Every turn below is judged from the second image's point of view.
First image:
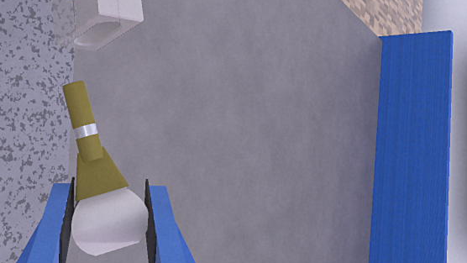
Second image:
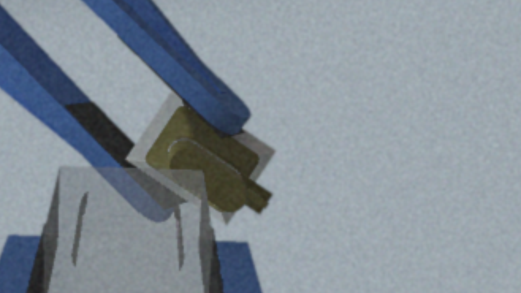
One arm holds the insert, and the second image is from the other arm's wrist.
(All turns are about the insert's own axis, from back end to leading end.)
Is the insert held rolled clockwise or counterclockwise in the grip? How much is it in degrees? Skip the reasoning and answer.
counterclockwise, 3°
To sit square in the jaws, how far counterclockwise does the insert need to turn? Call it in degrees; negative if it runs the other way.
-3
